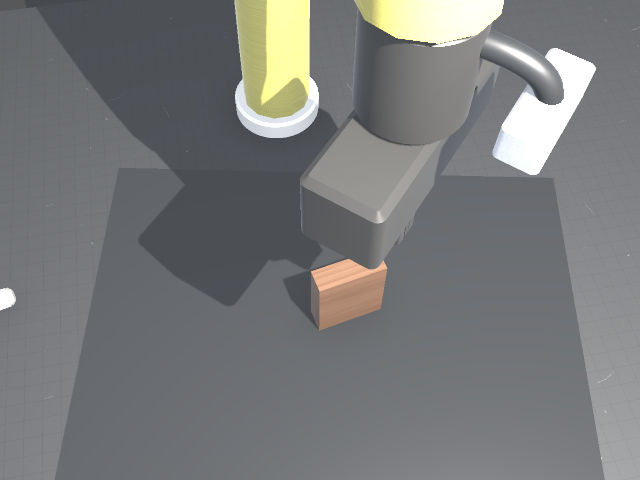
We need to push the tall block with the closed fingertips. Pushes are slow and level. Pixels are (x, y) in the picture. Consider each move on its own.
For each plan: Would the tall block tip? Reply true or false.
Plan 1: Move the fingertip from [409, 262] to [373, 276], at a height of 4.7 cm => false
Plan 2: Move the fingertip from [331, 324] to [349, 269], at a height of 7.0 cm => true
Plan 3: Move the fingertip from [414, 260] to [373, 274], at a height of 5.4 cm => false
